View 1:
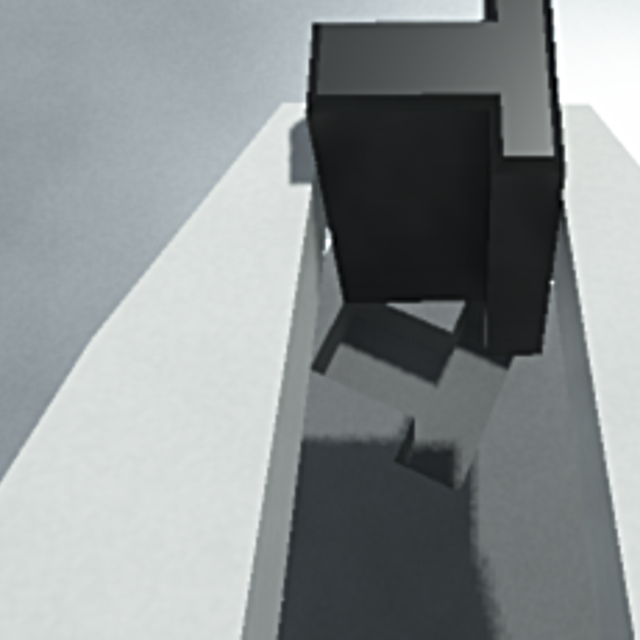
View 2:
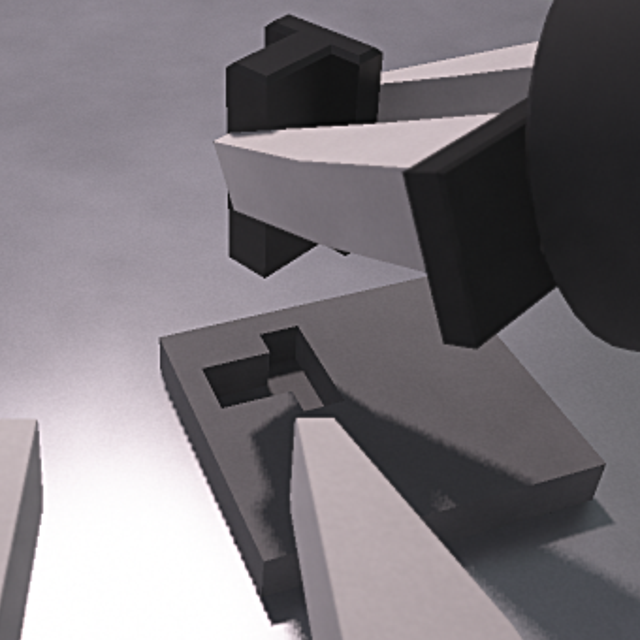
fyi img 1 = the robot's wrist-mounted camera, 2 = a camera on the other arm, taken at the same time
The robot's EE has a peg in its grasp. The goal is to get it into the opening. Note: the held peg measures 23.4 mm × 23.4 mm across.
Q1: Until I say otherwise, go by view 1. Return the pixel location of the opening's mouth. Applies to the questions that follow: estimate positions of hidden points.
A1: (411, 364)
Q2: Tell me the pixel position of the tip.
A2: (440, 266)
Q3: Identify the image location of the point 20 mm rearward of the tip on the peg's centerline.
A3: (437, 187)
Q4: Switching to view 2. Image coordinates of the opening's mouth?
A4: (266, 374)
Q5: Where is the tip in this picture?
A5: (286, 247)
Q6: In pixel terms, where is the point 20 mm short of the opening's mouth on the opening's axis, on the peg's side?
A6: (270, 308)
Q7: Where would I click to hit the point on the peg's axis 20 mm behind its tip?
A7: (288, 165)
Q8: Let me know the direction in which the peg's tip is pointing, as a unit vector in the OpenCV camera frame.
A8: [0.05, 0.77, 0.64]
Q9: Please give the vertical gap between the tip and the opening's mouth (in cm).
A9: 3.40 cm
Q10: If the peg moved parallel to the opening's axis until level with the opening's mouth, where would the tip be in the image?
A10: (278, 365)
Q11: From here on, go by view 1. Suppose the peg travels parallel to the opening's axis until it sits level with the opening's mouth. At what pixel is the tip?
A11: (440, 361)
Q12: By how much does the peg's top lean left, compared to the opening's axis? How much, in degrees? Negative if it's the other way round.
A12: +1
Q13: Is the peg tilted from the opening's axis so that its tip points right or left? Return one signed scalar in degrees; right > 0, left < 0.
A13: +1
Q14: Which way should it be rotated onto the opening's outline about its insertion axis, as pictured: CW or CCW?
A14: CW
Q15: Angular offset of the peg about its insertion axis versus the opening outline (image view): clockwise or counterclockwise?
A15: counterclockwise
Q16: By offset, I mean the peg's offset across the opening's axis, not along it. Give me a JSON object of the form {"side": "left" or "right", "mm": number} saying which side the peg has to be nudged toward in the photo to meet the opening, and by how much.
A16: {"side": "left", "mm": 4.2}
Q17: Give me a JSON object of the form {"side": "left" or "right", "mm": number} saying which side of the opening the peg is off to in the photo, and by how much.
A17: {"side": "right", "mm": 4.2}
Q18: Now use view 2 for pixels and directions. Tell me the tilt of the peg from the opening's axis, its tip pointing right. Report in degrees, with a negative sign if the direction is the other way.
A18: +2
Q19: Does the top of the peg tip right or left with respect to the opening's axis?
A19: left
